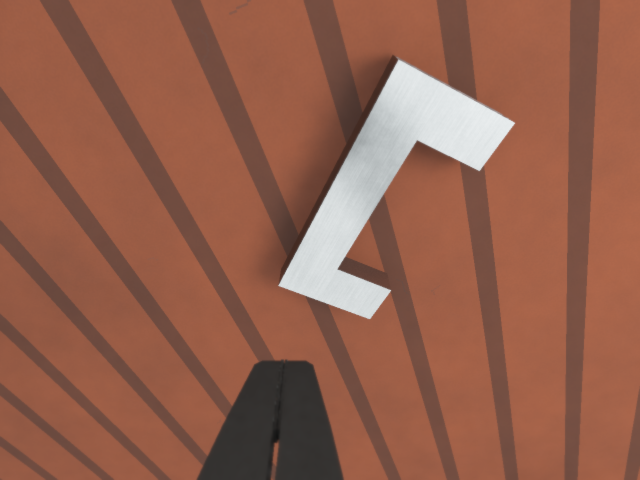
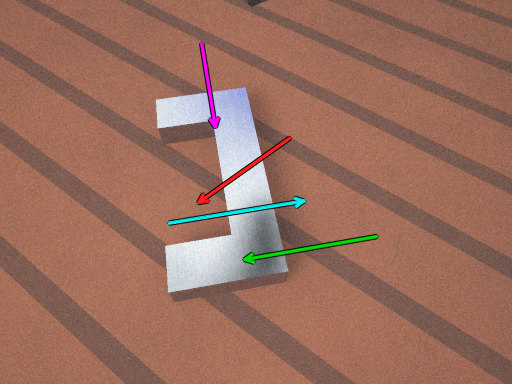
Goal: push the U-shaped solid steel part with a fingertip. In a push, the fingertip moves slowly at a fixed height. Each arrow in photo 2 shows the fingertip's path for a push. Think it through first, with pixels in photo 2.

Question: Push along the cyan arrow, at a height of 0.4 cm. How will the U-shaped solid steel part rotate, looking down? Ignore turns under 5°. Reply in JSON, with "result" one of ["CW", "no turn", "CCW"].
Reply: Center of mass: (226, 179)
Path: (169, 223) to (303, 201)
Looking along the push, its line passes 1.7 cm right of the center of mass.
Pushing on the right turns it counterclockwise.
Answer: {"result": "CCW"}
